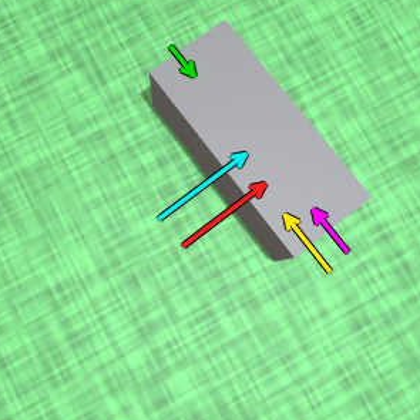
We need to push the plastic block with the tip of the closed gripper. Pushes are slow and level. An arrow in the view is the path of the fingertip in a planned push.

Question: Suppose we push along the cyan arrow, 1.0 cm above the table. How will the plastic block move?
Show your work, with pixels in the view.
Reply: The push goes from [160, 217] to [245, 154].
In the view, it goes mostly right.
The center of mass is at [250, 146]. Projected to the push's height, it's at [246, 153].
The push's line passes through the center of mass.
Pushing right, through the center of mass, slides it with almost no turn.
Answer: It slides along with almost no turn.
